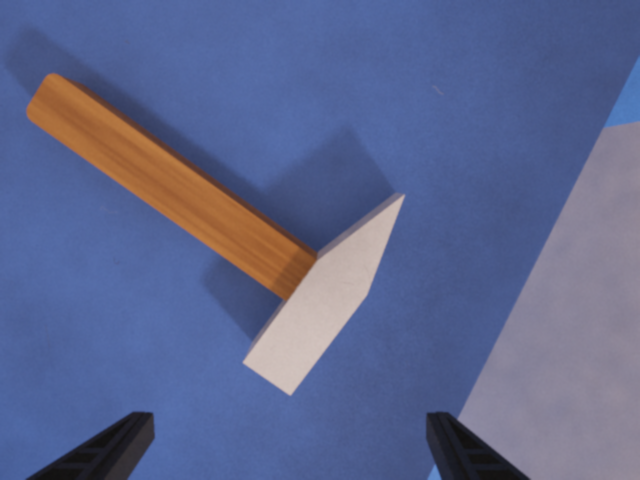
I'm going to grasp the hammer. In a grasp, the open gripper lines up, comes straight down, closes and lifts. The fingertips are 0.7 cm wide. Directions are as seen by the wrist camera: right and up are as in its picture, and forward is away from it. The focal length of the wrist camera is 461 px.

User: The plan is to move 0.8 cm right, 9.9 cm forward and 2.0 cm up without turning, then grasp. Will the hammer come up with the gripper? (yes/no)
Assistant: no
